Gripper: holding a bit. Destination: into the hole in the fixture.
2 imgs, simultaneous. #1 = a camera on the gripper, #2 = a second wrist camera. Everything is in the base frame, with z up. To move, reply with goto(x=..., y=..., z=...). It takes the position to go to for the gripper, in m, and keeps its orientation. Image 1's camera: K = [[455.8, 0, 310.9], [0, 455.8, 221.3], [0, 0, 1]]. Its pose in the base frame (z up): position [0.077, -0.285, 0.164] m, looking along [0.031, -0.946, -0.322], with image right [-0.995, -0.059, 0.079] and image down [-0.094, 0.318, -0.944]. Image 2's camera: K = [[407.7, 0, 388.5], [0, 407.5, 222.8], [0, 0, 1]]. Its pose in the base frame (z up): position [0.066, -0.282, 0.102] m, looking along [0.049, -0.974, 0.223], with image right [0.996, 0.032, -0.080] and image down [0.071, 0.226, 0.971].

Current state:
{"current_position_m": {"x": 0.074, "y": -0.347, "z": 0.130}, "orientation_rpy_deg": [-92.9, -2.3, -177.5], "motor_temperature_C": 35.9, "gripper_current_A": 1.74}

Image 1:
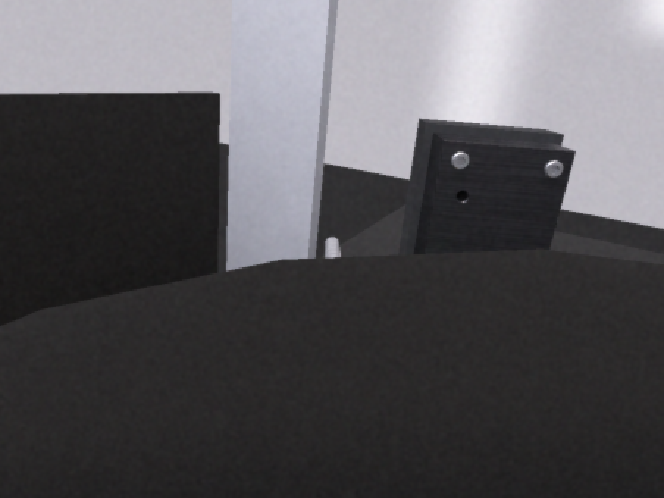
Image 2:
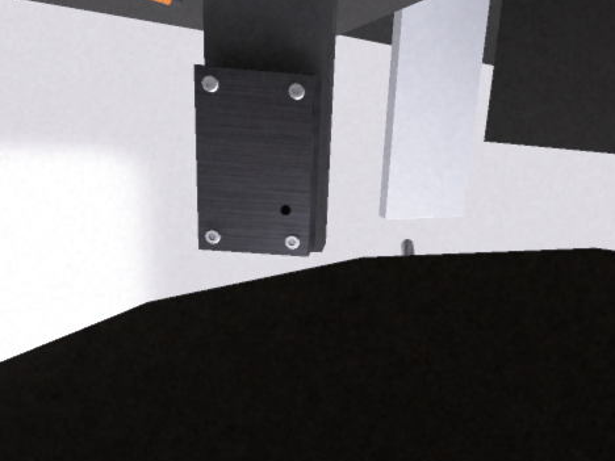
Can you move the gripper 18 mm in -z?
goto(x=0.074, y=-0.347, z=0.112)
